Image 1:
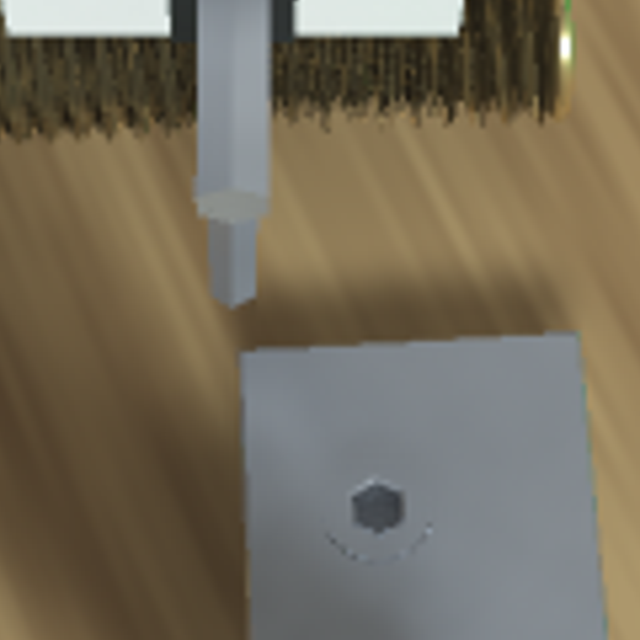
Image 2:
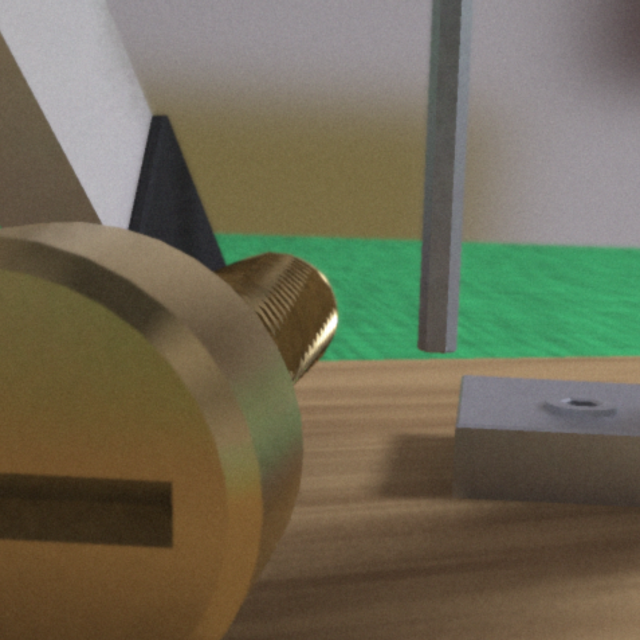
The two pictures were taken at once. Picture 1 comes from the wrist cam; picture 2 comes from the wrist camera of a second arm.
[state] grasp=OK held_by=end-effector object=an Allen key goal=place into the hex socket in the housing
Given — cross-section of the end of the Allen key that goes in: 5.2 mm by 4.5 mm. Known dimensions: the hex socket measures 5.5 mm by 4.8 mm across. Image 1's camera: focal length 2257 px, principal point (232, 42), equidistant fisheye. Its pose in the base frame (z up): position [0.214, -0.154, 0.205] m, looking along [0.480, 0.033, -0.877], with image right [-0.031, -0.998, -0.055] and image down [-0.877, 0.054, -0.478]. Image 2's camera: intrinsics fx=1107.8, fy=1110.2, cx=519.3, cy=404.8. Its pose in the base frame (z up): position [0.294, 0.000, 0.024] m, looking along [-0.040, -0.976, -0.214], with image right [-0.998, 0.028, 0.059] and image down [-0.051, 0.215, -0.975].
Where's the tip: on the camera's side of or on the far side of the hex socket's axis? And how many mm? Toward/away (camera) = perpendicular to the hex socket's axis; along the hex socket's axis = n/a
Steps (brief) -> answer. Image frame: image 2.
Image 2: tip at (436, 351), hex socket at (581, 402)
Image 1: tip at (232, 285), hex socket at (377, 506)
Let g be the gap along the axis, d the offset away from image 2's camera, and s the offset to the right in image 2
s ≈ -20.5 mm
In image 2 it looks 5.3 mm out along the axis: 0.98 g + 0.21 d + 0.01 s = 5.3
In image 1 it looks -14.6 mm across the axis (right is positive): 1.0 d + 0.04 s = -14.6
Solving: g = 8.6 mm, d = -13.8 mm
So: 13.8 mm to the camera's side
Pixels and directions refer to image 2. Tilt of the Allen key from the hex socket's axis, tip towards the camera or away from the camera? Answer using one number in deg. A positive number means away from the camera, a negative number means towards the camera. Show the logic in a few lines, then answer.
If it were straight, the Allen key would be seen about 80° from end-on
It's seen about 83° from end-on
Its top leans 83 - 80 = 3° away from the camera, so its tip points towards the camera
So: -3
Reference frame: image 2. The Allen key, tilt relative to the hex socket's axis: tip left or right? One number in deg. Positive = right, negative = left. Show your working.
Tip at (436, 351)
30 mm back along its center line: (447, 118)
If it were straight, that would be at (446, 117)
The difference has a component of 0.4 px left
At about 7.86 px/mm, that's 0.4 / 7.86 = 0.1 mm
Its top leans asin(0.1 / 30) = 0° that way
So: 0
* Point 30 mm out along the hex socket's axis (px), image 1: (379, 406)
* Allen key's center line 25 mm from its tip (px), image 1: (232, 177)
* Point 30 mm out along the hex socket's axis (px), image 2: (597, 193)
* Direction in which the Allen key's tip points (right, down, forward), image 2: [-0.06, 0.99, 0.16]
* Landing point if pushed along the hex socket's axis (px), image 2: (434, 414)
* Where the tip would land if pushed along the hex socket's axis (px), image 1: (237, 317)
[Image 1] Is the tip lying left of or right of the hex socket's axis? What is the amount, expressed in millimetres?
12.6 mm left
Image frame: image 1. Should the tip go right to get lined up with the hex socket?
Yes
